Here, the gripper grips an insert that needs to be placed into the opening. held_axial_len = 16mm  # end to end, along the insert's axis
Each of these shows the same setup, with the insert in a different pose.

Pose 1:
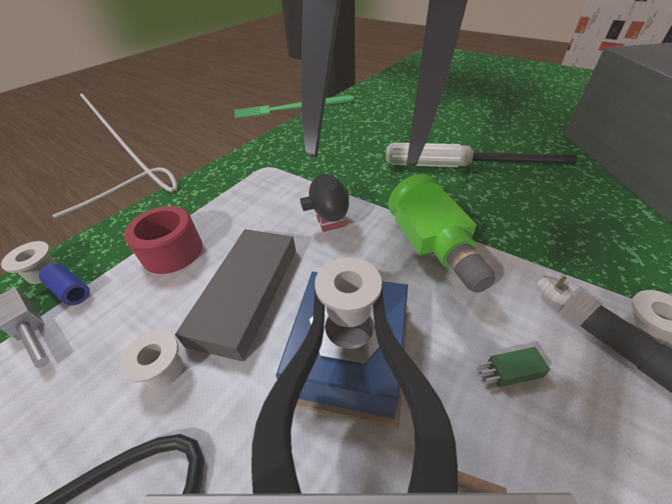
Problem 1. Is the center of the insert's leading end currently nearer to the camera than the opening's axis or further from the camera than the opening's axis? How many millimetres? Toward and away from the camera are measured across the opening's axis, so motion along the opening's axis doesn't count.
0.0 mm

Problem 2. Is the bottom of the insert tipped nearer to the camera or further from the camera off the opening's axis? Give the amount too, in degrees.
0.0°

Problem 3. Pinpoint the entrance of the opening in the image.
(349, 326)

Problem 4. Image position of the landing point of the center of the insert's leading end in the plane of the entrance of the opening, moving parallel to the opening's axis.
(349, 326)

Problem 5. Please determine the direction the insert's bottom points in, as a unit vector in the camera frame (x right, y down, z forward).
[0.04, 0.70, 0.72]

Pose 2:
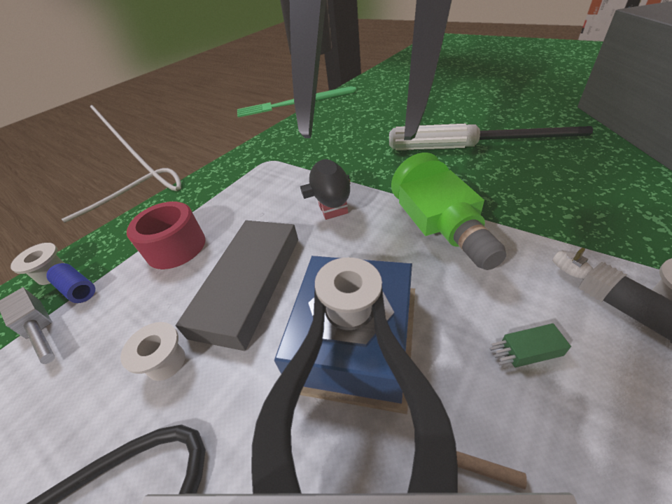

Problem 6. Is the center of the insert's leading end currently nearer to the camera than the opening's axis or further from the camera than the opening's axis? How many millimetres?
1.8 mm nearer

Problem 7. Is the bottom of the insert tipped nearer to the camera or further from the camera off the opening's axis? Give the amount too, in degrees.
0.9° further

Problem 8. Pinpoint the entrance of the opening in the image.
(350, 307)

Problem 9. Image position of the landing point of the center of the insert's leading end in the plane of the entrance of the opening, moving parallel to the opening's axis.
(349, 311)

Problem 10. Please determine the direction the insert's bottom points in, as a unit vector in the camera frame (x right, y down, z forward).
[0.04, 0.70, 0.72]

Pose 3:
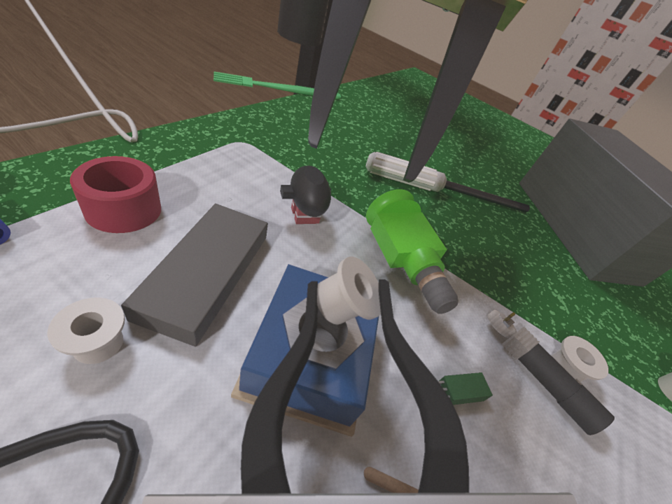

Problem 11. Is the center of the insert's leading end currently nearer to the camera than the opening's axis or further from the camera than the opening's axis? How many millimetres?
2.9 mm further

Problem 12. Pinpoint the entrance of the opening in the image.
(323, 327)

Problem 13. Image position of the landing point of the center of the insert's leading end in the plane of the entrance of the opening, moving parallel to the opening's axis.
(323, 321)

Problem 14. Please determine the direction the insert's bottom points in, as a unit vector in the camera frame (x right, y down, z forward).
[-0.74, 0.45, 0.51]

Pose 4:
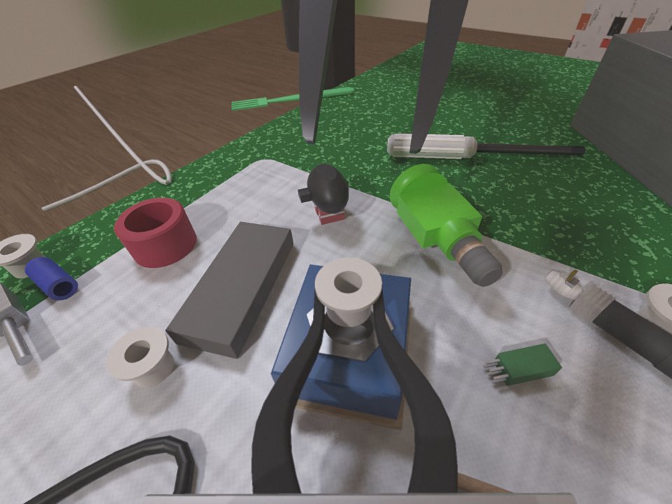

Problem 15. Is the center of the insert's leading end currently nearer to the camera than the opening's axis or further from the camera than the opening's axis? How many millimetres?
3.1 mm further

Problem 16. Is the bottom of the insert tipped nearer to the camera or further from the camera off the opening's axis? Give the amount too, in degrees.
0.3° further

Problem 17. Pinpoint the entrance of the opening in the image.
(349, 321)

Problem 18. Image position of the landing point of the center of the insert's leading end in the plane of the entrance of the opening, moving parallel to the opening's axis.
(349, 314)

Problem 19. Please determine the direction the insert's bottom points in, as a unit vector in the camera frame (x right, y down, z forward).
[0.04, 0.69, 0.72]

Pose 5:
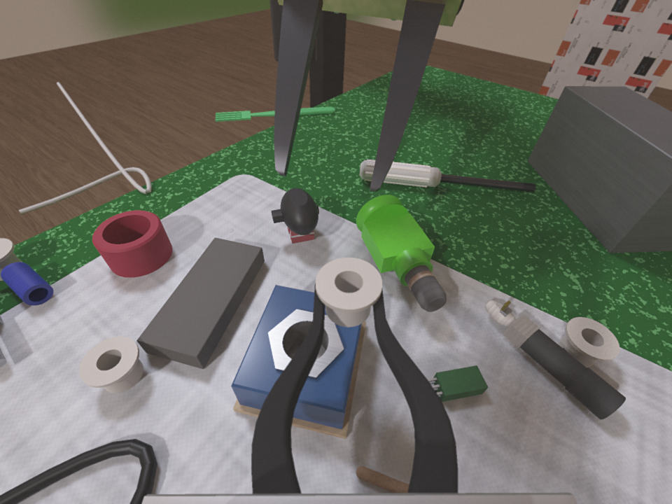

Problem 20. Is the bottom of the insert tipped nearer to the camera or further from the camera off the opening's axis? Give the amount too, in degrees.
0.3° nearer

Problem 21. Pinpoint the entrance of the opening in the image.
(305, 340)

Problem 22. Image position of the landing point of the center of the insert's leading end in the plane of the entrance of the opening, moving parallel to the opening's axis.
(344, 341)

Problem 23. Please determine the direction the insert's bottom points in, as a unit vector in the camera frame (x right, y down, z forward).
[0.01, 0.70, 0.71]

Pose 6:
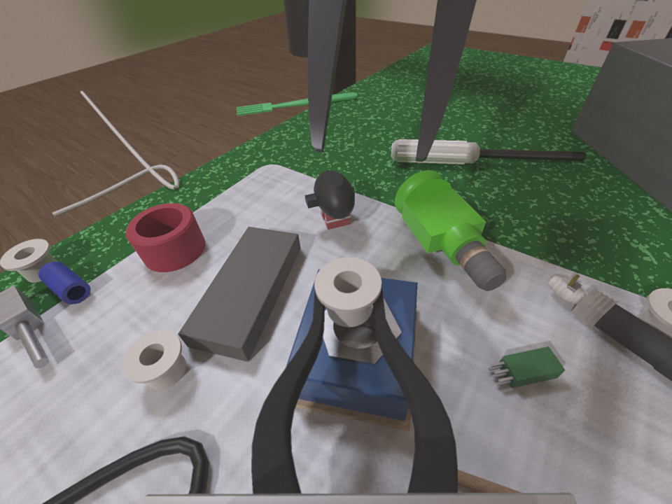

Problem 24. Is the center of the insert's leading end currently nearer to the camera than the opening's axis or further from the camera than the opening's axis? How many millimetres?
1.9 mm further

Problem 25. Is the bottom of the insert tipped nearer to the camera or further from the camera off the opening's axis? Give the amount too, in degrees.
0.0°

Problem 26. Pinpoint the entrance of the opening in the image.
(358, 325)

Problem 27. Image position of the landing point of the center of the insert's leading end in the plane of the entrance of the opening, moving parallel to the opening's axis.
(349, 321)

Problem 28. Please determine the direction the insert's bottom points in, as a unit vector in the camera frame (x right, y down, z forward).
[0.06, 0.70, 0.72]

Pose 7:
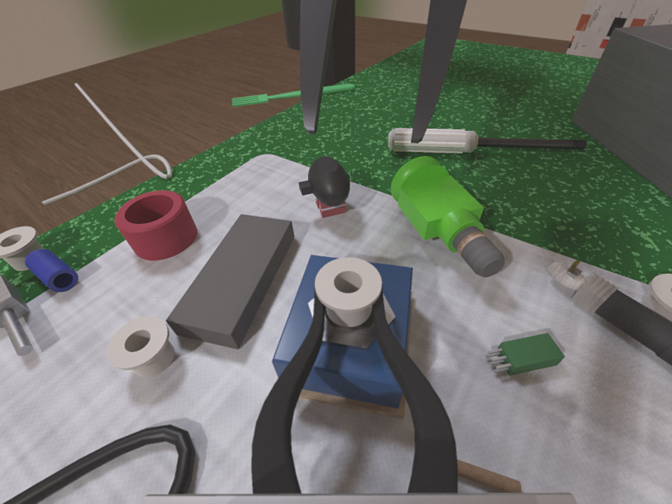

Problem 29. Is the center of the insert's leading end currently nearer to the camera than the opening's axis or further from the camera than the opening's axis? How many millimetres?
0.1 mm further

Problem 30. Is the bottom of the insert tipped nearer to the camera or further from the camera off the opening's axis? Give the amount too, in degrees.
0.1° further

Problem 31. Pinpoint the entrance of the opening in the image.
(350, 309)

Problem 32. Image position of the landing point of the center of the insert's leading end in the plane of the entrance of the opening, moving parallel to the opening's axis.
(348, 309)

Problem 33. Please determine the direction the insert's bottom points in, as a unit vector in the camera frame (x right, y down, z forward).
[0.04, 0.69, 0.72]

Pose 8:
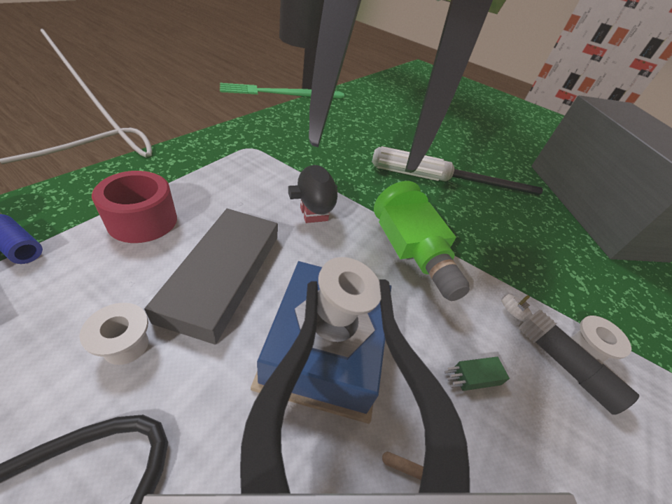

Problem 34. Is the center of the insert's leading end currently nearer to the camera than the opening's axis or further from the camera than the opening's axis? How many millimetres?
2.4 mm nearer

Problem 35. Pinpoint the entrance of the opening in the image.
(334, 319)

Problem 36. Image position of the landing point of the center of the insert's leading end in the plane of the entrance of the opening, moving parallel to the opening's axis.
(331, 323)

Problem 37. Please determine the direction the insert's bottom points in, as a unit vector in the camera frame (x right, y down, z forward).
[-0.35, 0.64, 0.69]
